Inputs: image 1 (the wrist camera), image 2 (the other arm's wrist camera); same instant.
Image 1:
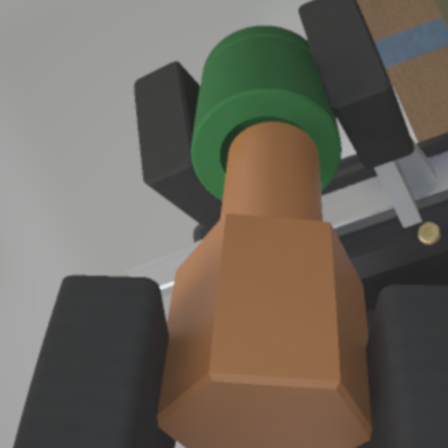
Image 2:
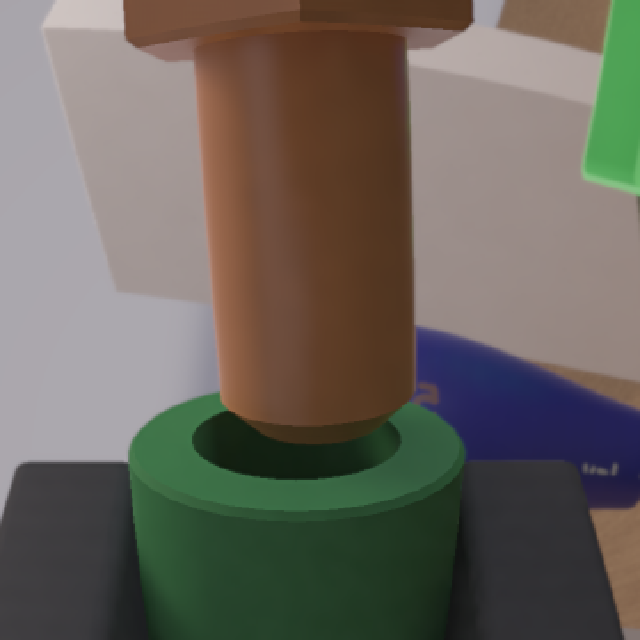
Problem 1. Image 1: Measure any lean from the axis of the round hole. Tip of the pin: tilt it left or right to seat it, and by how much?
Left by 2.8°

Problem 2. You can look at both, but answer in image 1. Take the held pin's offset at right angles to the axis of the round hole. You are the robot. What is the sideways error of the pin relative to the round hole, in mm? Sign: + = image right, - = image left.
+1 mm

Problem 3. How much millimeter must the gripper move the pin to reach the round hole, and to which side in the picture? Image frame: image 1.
1 mm to the left

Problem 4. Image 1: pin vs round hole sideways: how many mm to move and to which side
1 mm, left

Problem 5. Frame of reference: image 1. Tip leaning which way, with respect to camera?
Toward the camera.

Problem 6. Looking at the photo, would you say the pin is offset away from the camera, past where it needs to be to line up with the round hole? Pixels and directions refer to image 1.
No
